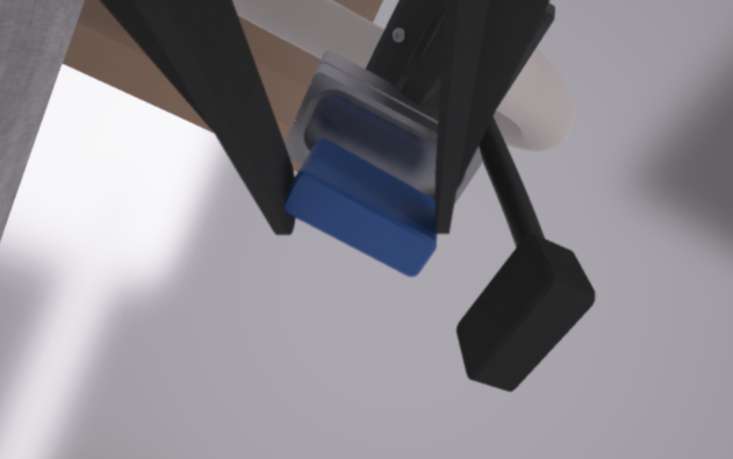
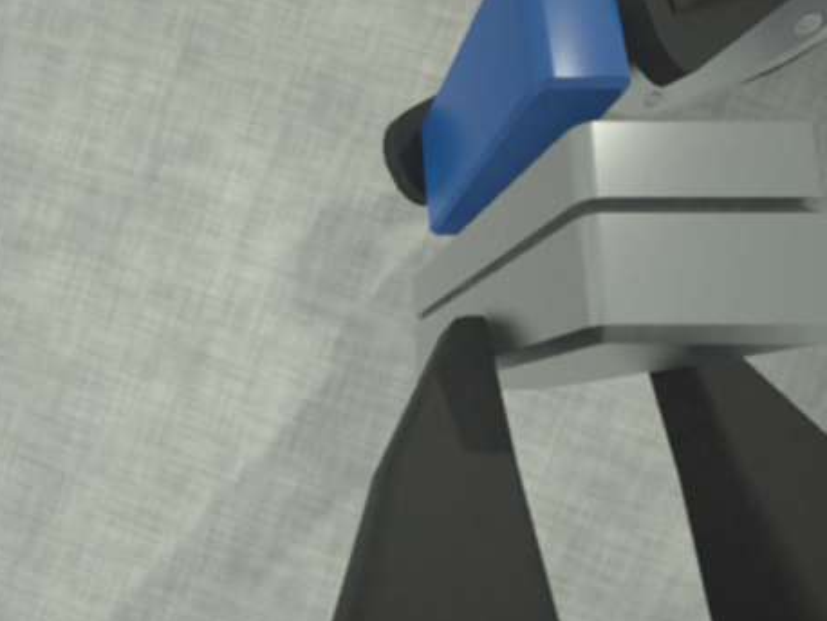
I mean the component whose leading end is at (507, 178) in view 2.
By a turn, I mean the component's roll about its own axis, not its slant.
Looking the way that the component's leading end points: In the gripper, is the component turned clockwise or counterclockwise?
Clockwise

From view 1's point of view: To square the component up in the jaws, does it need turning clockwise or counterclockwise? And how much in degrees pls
Counterclockwise, 30°
